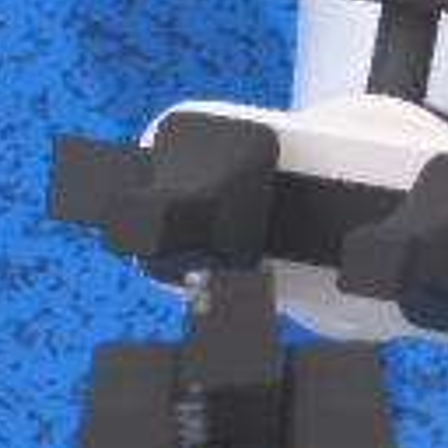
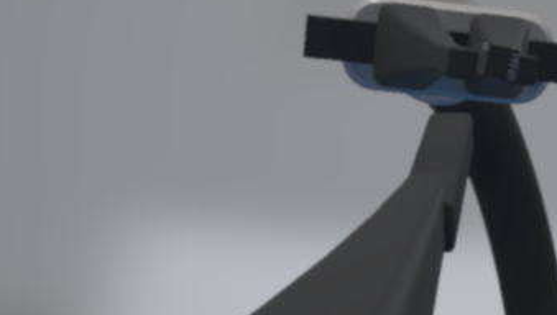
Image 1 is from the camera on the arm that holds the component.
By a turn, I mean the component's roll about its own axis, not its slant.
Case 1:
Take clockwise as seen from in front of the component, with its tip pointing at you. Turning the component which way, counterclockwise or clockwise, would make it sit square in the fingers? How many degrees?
counterclockwise, 5°

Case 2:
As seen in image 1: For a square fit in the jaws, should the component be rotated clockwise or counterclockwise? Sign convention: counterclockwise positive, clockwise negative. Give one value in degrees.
-5

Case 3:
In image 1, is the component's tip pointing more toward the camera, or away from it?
away

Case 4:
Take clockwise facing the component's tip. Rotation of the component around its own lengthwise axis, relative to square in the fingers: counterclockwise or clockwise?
clockwise
